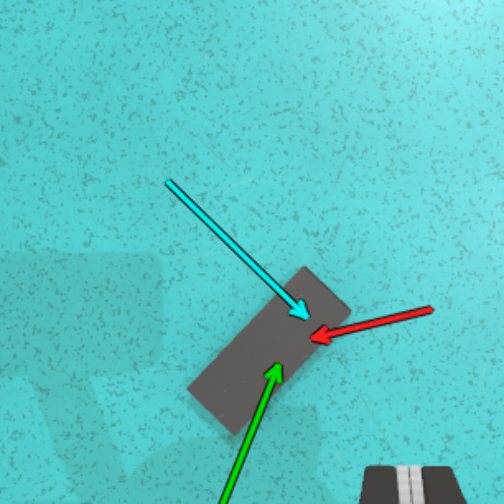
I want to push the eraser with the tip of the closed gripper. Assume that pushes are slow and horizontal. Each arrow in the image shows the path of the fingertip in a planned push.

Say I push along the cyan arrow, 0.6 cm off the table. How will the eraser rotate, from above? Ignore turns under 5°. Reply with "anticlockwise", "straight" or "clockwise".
clockwise
